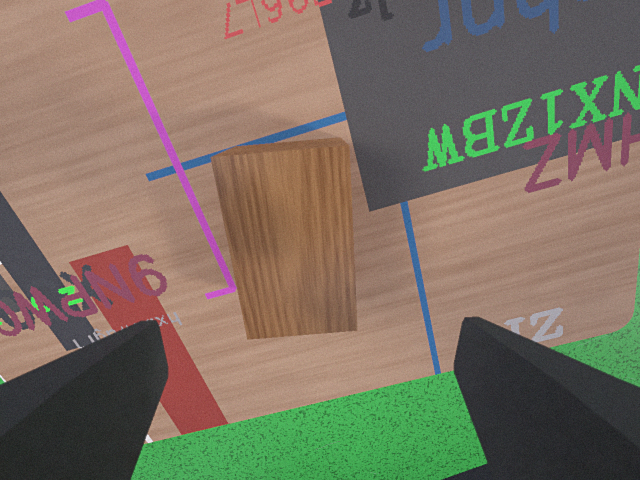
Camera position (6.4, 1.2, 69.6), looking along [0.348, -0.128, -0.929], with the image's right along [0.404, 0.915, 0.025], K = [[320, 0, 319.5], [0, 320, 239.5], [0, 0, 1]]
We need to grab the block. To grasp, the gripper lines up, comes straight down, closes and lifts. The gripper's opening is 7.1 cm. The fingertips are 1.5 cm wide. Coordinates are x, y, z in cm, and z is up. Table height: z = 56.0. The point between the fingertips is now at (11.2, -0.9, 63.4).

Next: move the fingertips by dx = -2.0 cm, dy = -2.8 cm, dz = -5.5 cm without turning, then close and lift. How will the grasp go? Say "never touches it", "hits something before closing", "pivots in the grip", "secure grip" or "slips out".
hits something before closing

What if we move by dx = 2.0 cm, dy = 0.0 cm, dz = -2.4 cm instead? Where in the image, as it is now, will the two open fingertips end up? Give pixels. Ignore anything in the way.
(229, 341) and (442, 338)

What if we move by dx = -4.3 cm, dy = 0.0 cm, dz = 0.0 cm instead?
(34, 182) and (401, 182)
